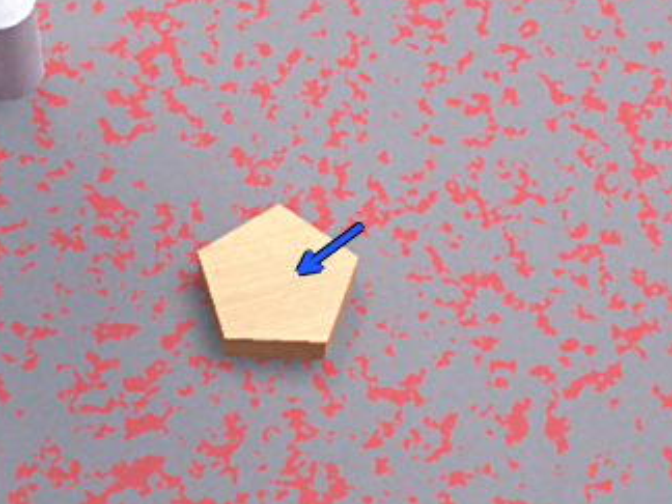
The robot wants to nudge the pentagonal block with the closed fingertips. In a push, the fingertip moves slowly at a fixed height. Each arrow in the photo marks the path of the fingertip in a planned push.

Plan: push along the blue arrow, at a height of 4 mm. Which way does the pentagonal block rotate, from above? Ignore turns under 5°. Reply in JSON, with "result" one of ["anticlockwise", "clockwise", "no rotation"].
{"result": "no rotation"}
